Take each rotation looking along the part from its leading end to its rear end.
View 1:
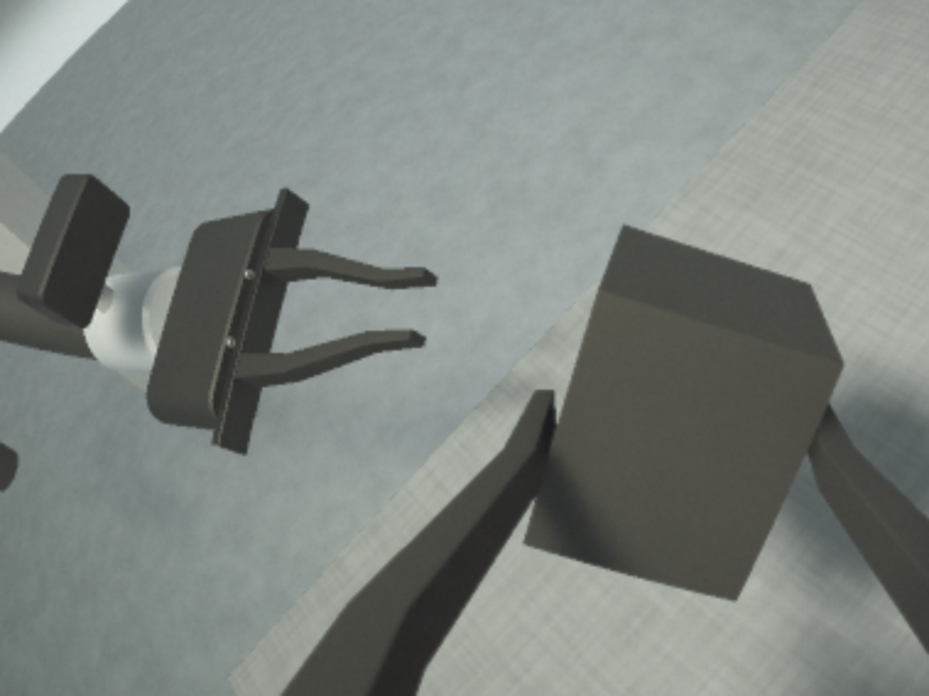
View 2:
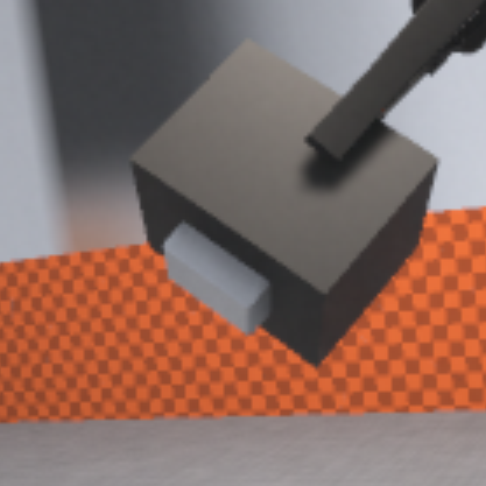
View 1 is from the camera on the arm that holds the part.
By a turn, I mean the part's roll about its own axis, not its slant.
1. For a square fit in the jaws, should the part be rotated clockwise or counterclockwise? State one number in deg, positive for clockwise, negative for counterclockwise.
18

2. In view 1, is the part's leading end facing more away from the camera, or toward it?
Away
